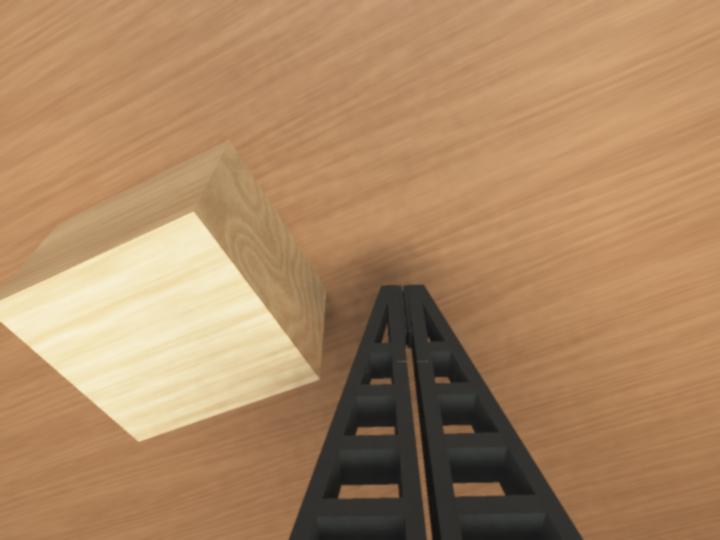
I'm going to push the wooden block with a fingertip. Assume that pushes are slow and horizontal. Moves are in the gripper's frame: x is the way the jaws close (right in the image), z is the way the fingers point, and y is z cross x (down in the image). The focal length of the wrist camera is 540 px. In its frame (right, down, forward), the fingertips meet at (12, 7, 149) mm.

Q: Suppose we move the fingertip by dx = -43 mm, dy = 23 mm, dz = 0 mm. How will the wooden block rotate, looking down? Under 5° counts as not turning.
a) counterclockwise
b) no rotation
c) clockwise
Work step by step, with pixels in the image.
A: The push goes from (402, 293) to (257, 356).
In the image, it goes mostly left.
The center of mass is at (182, 296). Projected to the push's height, it's at (169, 326).
The push's line passes below the center of mass.
Pushing left, below the center of mass, turns it clockwise.
Answer: c

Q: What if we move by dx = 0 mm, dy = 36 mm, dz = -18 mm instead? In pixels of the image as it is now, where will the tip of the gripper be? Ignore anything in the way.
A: (403, 430)

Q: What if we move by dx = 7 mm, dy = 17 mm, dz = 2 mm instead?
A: (423, 335)
